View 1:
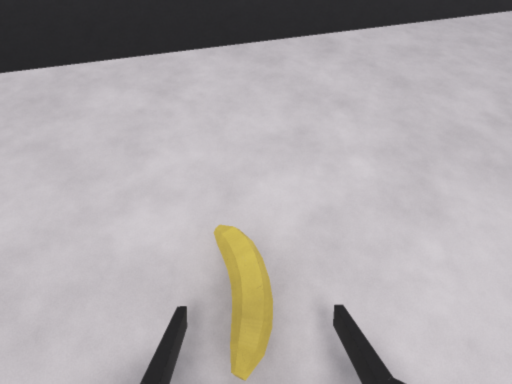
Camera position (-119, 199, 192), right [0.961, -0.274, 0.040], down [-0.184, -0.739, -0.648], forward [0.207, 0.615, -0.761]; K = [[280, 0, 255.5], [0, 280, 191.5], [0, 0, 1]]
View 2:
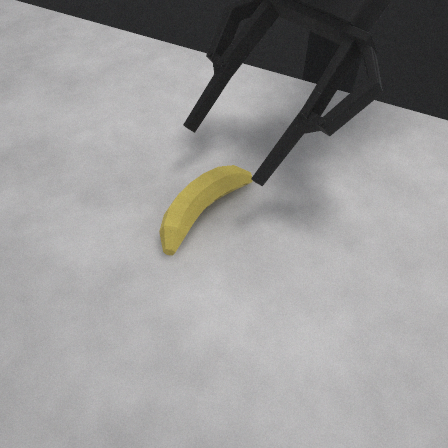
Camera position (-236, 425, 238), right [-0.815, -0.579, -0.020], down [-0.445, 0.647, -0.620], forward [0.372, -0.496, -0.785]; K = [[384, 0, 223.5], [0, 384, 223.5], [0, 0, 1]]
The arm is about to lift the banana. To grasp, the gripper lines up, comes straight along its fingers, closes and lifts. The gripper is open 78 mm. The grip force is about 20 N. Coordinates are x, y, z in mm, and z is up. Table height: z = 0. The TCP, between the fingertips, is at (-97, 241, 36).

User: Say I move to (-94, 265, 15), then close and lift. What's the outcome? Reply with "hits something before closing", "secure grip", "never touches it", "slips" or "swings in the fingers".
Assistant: secure grip

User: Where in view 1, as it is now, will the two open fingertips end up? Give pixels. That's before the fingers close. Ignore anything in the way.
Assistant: (191, 288) and (313, 287)

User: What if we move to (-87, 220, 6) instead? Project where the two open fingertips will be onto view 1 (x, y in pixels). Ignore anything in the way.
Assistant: (217, 366) and (353, 364)
